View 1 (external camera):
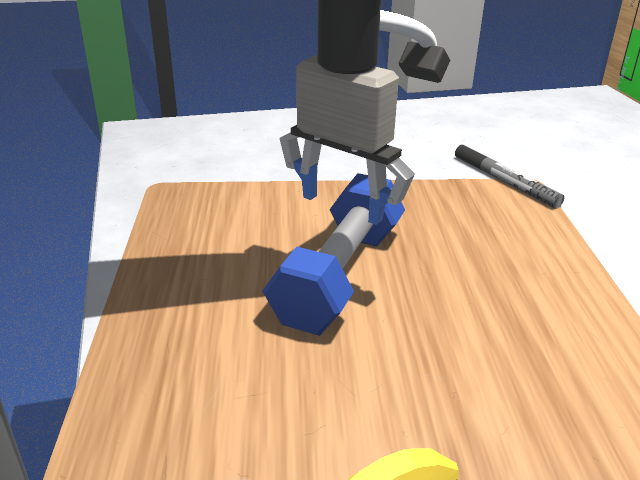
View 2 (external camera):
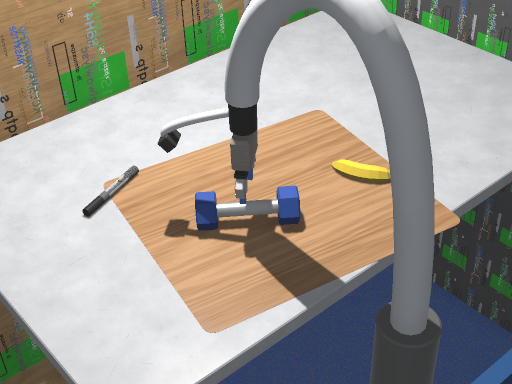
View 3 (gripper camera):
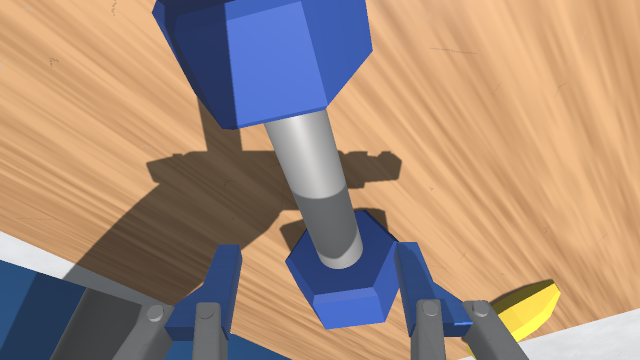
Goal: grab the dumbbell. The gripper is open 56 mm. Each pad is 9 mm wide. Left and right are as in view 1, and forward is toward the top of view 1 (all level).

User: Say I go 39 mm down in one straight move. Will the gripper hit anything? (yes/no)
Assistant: no
